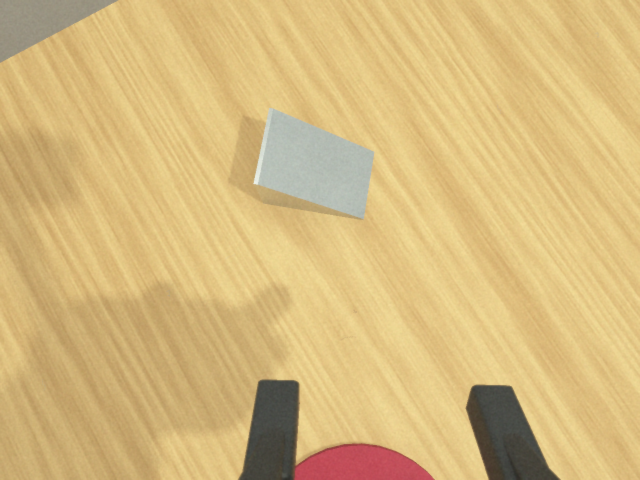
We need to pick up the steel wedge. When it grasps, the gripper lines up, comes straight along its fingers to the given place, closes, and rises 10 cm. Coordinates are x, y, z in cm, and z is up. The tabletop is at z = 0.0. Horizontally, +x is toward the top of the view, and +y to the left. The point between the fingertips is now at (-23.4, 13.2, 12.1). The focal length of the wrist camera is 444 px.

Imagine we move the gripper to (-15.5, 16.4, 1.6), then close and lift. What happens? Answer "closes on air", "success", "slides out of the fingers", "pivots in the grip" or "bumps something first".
bumps something first

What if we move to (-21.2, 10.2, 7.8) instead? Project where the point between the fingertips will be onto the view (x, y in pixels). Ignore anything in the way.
(450, 307)

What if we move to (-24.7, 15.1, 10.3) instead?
(309, 429)

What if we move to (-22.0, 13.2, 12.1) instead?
(382, 334)

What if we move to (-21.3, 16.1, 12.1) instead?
(271, 307)
